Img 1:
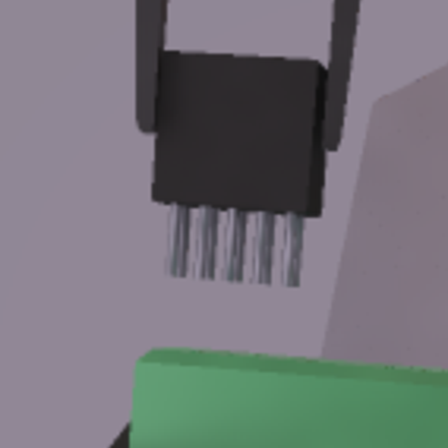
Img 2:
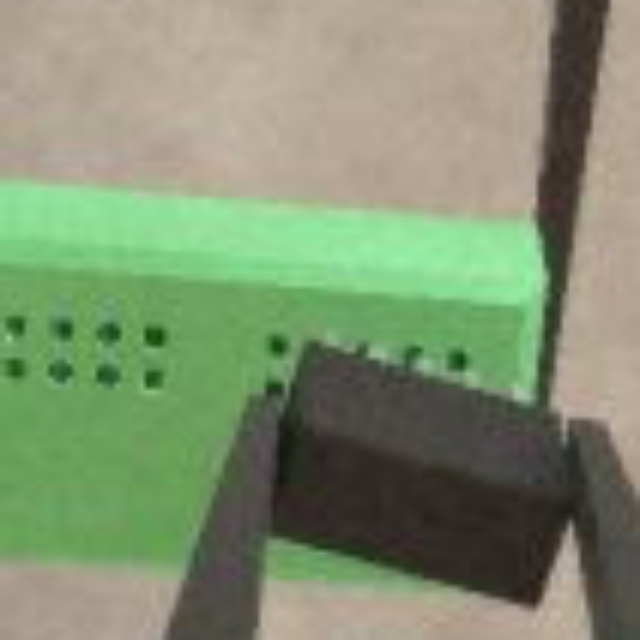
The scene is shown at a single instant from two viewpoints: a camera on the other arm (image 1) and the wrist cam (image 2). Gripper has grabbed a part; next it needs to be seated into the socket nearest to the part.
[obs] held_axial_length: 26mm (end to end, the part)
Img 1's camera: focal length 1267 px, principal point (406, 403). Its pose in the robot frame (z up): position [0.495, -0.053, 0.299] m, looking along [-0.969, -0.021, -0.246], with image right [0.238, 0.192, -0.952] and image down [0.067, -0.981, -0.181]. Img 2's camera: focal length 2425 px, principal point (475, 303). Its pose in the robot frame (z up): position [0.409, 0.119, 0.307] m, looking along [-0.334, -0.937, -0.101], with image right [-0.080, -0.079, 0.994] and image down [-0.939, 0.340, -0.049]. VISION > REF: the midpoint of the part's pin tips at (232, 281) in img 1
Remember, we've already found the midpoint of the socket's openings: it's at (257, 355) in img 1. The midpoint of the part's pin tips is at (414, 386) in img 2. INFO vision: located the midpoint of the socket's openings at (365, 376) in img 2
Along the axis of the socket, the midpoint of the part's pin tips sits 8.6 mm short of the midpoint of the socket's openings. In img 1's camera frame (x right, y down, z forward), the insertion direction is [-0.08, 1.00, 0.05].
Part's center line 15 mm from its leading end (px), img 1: (242, 154)
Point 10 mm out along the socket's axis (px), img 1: (263, 273)
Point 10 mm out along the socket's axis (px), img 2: (364, 424)
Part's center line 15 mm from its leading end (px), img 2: (417, 459)
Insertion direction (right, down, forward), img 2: [-0.03, -0.33, 0.94]
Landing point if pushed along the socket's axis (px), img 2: (413, 346)
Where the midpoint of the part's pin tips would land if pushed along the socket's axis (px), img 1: (226, 353)

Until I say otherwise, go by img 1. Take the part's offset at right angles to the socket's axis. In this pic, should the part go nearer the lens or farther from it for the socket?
Farther

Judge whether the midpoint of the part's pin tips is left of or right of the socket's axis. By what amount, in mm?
3.6 mm left

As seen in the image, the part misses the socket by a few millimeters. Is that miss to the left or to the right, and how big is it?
To the left, 3.6 mm

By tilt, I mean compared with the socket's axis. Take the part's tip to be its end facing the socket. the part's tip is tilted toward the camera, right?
no

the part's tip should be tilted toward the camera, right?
yes

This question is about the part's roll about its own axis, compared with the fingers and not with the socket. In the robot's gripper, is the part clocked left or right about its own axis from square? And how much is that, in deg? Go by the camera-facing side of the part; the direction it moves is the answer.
12.4° left

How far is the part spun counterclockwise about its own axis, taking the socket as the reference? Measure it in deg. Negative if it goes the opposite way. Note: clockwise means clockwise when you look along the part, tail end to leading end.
-12.4
